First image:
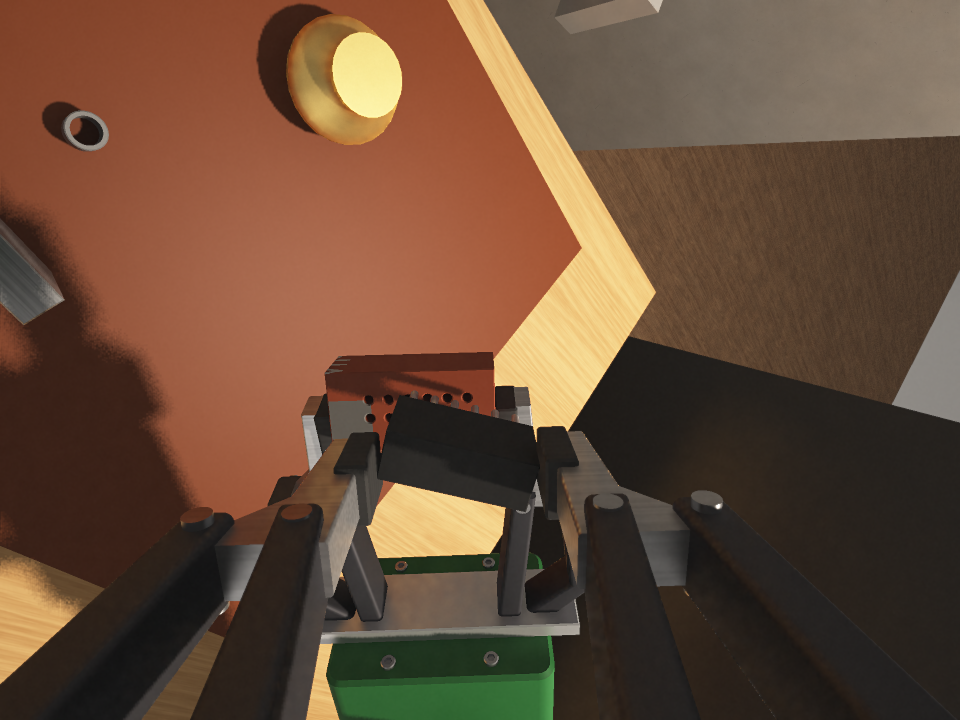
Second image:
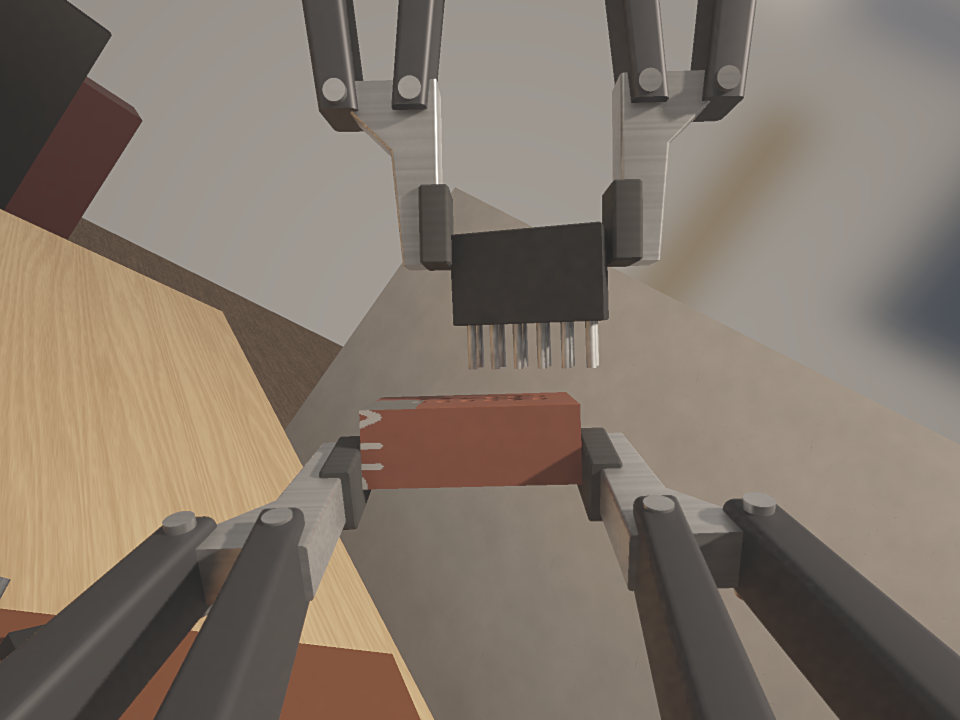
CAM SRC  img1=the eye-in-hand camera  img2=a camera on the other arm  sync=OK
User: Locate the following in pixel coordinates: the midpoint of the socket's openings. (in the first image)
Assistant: (418,408)

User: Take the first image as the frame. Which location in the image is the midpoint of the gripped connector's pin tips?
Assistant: (462,415)

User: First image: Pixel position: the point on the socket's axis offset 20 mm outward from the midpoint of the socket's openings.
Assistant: (409,440)

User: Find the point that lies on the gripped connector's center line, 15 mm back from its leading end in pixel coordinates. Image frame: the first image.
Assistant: (460,442)

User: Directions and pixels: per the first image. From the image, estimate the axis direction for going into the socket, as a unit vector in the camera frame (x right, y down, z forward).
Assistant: [0.00, -0.28, 0.96]

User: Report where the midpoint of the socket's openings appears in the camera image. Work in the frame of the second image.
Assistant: (479,399)

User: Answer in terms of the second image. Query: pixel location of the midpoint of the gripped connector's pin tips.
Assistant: (532,367)

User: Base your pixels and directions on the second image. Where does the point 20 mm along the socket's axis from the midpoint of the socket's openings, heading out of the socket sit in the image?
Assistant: (476,306)

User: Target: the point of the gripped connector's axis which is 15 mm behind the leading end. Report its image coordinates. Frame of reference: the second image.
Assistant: (530,297)

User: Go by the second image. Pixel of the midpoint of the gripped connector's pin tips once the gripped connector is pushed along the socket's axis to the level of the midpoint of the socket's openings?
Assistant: (533,397)

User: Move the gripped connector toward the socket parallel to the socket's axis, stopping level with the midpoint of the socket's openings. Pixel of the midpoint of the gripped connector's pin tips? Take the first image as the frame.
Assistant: (463,405)

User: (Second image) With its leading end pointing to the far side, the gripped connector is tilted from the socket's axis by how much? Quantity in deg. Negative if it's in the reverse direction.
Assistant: 2

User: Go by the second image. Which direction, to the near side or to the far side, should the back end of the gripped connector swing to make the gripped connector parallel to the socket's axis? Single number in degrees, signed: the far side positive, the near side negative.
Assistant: 2

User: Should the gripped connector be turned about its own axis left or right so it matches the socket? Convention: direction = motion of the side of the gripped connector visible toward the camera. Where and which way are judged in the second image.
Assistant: Right

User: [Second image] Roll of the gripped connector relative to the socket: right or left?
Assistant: Left

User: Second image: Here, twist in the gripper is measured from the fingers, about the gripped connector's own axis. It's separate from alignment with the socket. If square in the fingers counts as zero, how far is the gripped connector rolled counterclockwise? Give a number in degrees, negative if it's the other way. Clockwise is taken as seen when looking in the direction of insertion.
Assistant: -16

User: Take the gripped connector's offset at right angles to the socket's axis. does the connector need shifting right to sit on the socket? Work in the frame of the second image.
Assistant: no

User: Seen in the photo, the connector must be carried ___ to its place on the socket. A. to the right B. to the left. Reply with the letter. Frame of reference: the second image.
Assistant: B

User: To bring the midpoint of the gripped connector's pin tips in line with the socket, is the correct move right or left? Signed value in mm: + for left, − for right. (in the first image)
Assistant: 11.4

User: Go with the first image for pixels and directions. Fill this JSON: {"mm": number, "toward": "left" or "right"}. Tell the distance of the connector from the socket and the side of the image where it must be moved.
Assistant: {"mm": 11.4, "toward": "left"}
